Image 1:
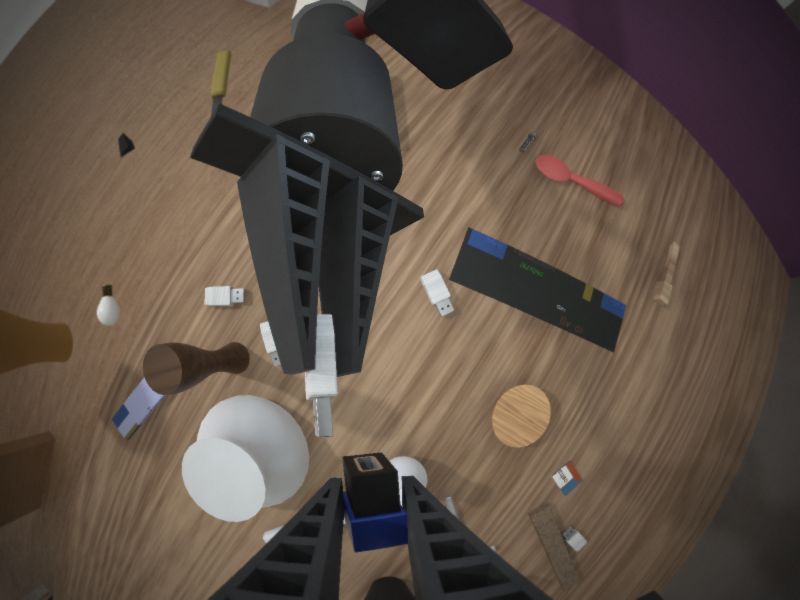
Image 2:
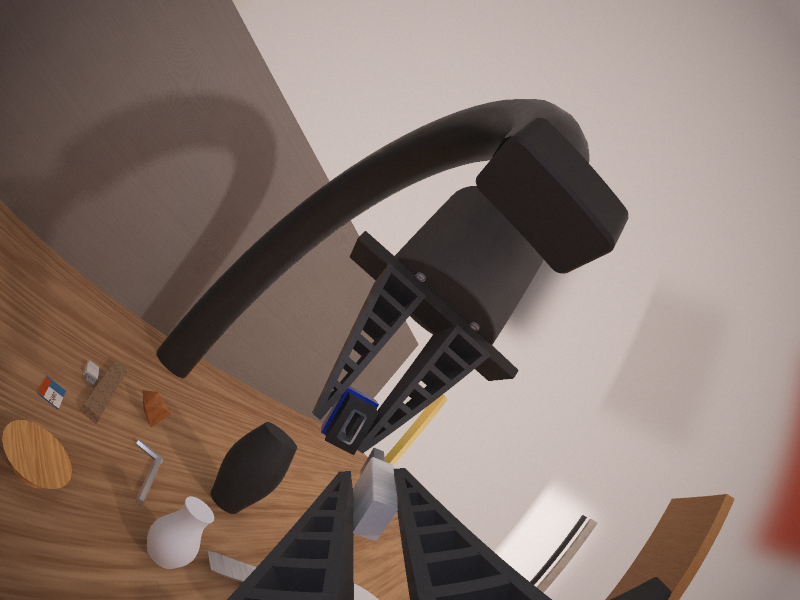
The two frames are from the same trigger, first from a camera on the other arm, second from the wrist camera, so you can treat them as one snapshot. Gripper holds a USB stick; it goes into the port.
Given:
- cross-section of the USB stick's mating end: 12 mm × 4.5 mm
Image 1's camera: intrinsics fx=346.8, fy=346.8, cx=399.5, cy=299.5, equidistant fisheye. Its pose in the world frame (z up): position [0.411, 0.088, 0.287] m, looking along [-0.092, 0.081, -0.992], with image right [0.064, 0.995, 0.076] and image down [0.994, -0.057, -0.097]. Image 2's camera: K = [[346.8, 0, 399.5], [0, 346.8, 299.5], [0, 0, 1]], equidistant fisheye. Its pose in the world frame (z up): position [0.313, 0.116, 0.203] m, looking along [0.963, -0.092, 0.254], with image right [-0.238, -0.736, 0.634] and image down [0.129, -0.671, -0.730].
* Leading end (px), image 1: (323, 436)
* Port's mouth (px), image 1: (367, 463)
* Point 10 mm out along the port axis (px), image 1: (364, 431)
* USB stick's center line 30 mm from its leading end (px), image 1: (318, 342)
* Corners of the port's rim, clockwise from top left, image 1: (356, 458), (371, 456), (380, 468), (362, 470)
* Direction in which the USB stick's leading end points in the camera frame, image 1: [0.10, 0.94, -0.32]
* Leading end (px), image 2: (372, 461)
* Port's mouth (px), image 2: (351, 427)
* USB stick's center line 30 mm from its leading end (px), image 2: (374, 507)
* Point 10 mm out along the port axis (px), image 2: (353, 434)
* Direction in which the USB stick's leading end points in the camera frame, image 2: [-0.09, -0.06, 0.99]
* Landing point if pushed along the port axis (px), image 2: (369, 454)
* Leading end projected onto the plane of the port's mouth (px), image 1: (326, 460)
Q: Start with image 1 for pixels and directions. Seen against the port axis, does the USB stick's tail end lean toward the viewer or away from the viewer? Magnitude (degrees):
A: Away, 10°
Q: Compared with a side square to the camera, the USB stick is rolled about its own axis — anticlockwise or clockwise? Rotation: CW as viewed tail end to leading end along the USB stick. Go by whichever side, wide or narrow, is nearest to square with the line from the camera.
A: Anticlockwise
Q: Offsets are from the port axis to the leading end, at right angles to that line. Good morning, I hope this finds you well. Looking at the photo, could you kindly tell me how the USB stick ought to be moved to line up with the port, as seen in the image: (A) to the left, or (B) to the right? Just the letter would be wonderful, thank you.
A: B
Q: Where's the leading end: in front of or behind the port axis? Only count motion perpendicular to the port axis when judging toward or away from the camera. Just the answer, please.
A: Behind
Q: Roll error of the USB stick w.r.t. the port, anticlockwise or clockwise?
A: Anticlockwise
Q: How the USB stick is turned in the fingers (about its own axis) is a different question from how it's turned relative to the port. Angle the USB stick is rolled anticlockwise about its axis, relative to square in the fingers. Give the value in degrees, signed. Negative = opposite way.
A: -30
